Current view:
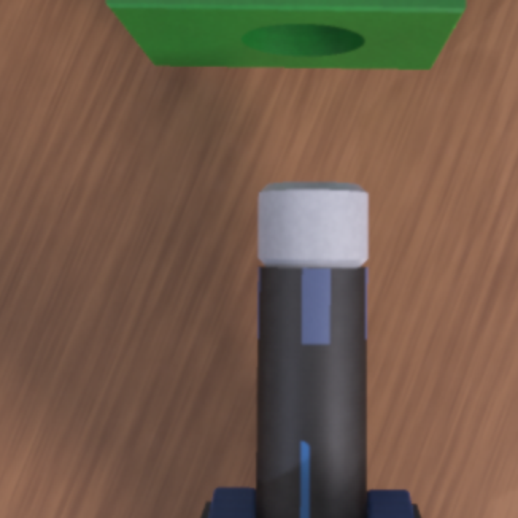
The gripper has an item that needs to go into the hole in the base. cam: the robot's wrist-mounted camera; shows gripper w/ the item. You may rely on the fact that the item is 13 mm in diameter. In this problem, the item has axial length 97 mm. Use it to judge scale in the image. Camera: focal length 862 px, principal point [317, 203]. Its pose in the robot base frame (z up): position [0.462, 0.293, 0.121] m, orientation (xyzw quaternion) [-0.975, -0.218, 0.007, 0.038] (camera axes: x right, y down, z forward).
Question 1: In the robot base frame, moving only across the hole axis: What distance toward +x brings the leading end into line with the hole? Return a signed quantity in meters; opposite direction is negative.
-0.001
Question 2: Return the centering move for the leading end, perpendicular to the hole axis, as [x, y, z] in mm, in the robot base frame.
[-1.3, -0.6, 1.5]
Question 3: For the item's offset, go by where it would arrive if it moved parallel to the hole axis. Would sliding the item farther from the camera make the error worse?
Yes
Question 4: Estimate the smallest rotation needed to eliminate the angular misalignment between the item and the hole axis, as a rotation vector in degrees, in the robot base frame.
[-2, -1, 0]
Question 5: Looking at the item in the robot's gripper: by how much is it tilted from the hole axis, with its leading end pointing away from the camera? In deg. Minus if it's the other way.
-1.6
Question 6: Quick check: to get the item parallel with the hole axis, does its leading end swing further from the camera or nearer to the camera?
Further
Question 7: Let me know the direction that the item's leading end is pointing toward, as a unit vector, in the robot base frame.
[-0.42, 0.91, 0.03]
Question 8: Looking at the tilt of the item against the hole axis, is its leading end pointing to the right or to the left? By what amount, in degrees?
Left, 0.4 degrees
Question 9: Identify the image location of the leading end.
[313, 185]
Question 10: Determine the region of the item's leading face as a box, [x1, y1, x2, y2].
[267, 181, 359, 188]
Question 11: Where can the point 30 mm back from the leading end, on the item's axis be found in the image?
[311, 439]
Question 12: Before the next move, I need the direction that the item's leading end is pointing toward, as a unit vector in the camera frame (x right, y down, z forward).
[0.01, -1.00, 0.05]
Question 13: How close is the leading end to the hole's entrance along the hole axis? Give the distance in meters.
0.017 m
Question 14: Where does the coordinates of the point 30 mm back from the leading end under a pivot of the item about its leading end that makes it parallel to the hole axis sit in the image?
[309, 440]
